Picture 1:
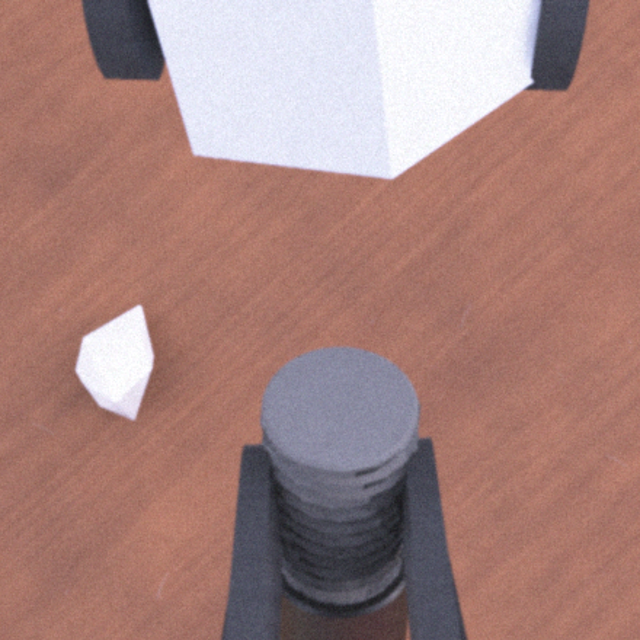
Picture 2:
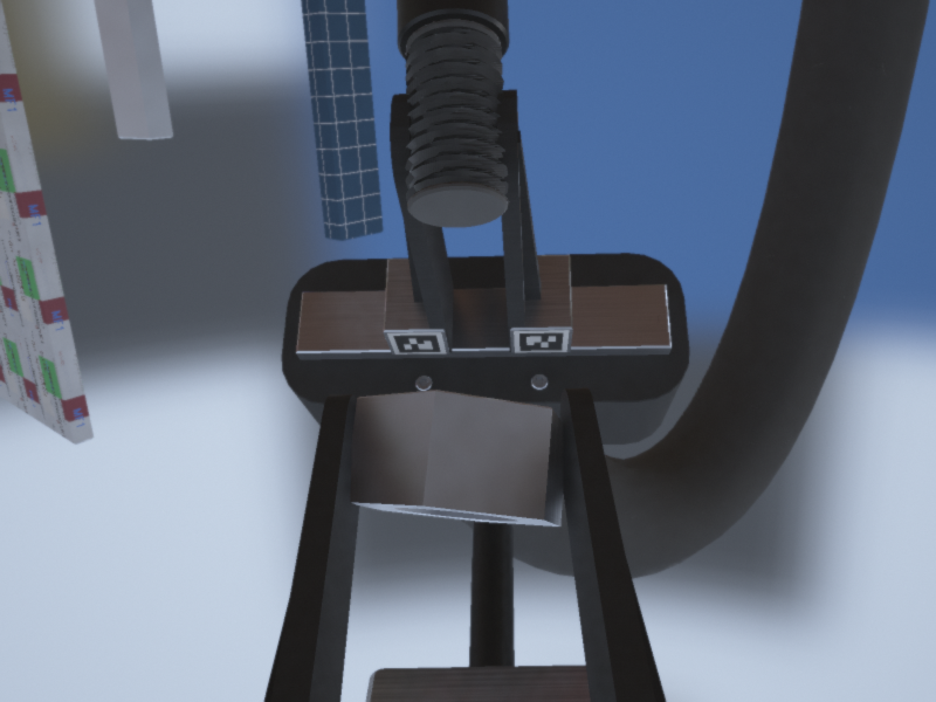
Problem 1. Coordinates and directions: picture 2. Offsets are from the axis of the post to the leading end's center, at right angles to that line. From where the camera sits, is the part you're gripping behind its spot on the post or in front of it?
In front
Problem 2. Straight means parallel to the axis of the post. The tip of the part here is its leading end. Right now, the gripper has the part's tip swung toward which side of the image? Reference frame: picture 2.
Right
